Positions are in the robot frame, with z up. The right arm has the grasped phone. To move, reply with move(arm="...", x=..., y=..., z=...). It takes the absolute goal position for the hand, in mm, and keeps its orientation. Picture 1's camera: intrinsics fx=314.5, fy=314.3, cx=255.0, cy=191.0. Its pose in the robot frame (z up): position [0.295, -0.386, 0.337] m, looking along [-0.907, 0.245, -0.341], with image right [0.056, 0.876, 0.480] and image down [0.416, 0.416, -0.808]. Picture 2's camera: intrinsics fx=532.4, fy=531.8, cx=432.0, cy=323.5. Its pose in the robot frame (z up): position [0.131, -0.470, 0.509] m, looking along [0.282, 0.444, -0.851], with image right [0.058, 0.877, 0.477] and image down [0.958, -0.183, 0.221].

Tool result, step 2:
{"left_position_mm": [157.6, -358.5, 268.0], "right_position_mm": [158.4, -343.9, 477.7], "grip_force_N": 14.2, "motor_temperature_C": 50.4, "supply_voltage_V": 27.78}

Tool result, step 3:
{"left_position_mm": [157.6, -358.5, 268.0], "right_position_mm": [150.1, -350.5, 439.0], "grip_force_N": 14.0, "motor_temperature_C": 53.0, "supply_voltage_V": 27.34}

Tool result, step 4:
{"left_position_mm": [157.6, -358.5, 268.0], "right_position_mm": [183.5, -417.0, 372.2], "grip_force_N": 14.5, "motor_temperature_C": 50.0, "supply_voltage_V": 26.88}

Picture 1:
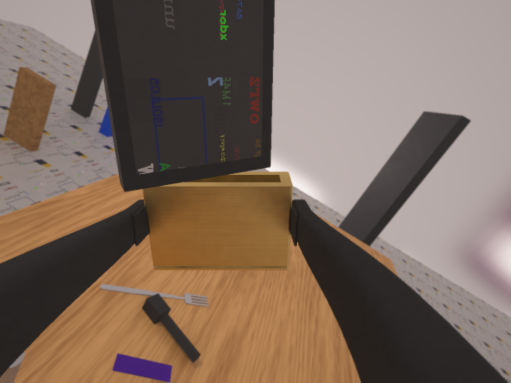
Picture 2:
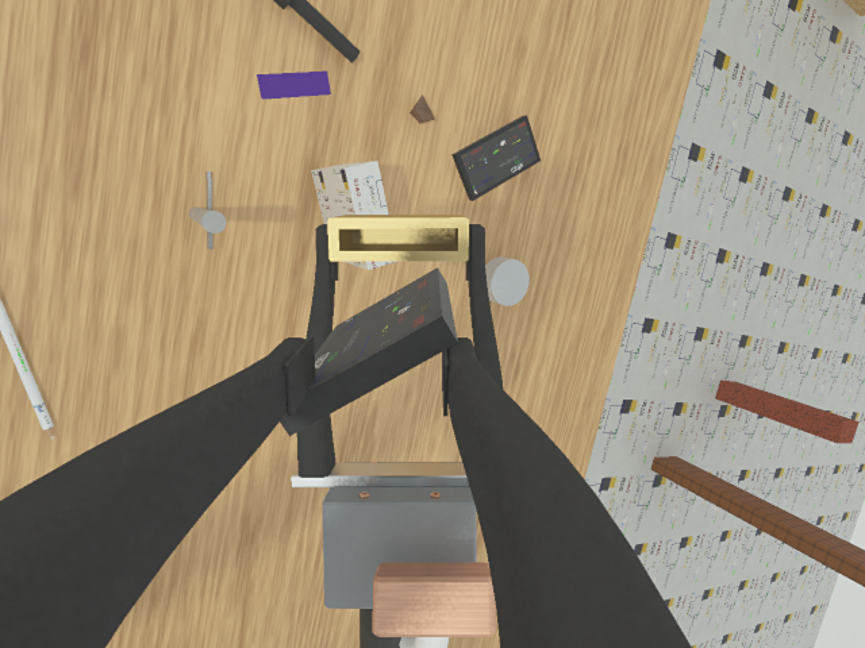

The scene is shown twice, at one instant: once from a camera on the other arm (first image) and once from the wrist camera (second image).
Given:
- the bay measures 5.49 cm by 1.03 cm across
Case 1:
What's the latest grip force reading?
14.5 N

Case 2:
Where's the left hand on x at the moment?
157.6
